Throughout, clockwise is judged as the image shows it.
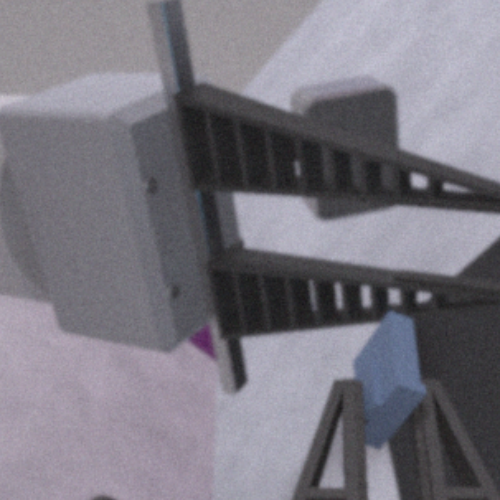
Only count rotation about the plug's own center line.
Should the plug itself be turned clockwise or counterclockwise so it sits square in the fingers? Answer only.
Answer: counterclockwise
